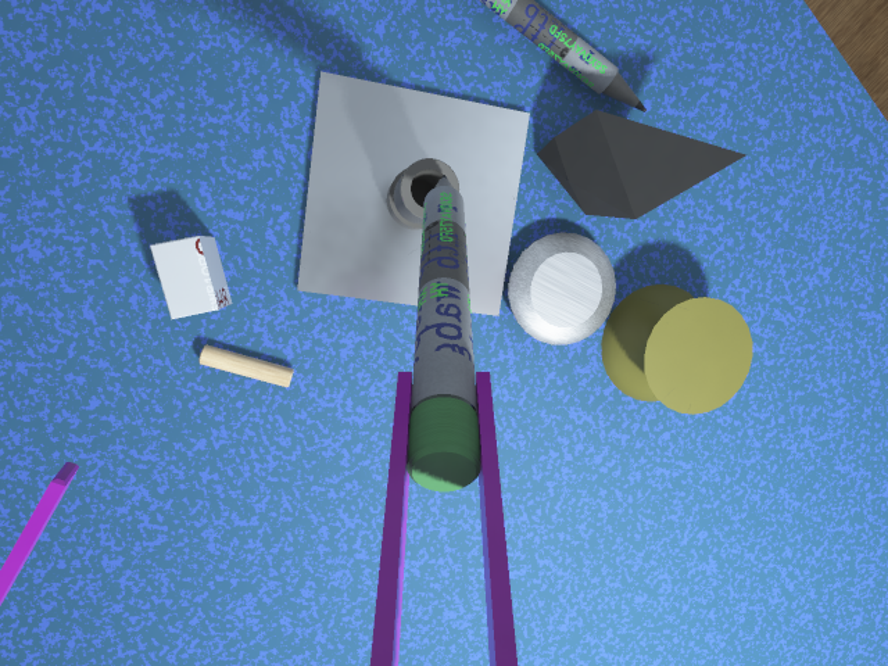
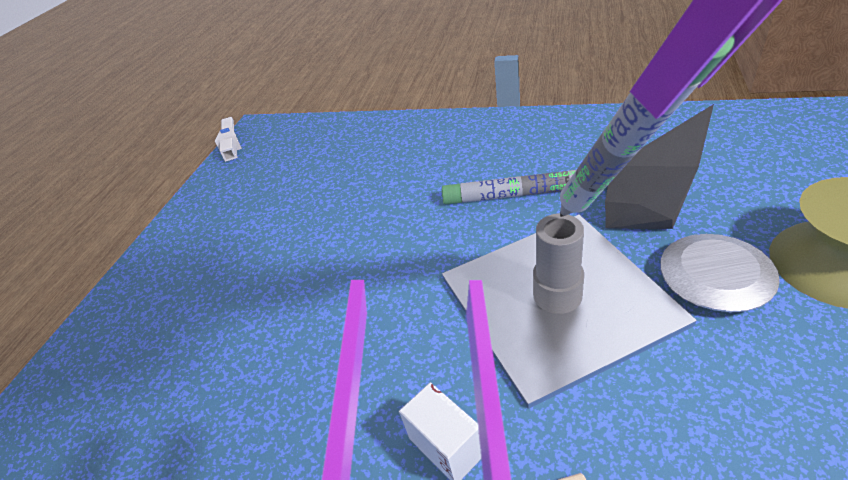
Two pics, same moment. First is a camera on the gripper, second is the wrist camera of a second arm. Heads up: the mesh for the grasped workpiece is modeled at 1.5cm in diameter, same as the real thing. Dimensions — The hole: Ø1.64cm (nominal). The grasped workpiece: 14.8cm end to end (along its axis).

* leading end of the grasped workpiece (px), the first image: x=444, y=176
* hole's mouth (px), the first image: x=430, y=189
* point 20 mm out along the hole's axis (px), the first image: x=437, y=183
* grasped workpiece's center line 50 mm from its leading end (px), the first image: x=444, y=235
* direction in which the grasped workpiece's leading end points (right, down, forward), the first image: [0.00, -0.63, 0.78]
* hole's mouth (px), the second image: x=559, y=228
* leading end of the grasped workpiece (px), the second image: x=561, y=215
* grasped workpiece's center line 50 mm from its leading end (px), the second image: x=590, y=179
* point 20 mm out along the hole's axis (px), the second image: x=560, y=199
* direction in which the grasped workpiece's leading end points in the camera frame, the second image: [0.01, 0.28, 0.96]
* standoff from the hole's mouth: 2.7 mm
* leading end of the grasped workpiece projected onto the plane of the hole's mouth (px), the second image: x=561, y=219
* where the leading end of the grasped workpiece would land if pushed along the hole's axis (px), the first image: x=442, y=177
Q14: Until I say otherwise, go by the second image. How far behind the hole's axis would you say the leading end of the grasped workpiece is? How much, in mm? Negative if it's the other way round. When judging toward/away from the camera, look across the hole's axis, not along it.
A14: 7.2
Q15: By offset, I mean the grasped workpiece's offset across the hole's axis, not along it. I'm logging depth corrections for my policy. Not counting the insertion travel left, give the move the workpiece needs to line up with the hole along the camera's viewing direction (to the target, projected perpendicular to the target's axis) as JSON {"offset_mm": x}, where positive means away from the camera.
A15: {"offset_mm": -7.2}
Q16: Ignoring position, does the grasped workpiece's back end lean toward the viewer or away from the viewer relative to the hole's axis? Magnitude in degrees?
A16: toward, 29°
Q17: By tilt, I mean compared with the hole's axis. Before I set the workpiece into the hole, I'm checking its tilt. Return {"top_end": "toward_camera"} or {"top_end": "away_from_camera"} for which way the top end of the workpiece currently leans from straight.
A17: {"top_end": "toward_camera"}
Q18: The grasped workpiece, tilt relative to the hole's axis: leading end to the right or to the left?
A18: left
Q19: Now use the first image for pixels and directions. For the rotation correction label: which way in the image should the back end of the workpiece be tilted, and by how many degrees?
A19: Right, 8°
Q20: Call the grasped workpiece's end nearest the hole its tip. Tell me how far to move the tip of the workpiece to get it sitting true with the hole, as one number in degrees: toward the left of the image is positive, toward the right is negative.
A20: 8°
